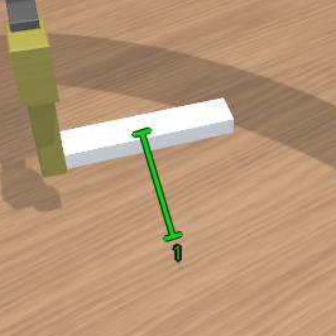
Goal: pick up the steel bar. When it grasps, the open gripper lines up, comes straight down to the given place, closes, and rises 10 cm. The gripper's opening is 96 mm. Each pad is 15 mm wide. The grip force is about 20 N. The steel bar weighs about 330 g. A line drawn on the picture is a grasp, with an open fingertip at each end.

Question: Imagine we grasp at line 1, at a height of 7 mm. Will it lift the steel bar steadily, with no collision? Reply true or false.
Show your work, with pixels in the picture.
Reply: Open fingertips: (141, 132) and (172, 236)
Way in: a finger hits the steel bar at (130, 117).
Answer: false
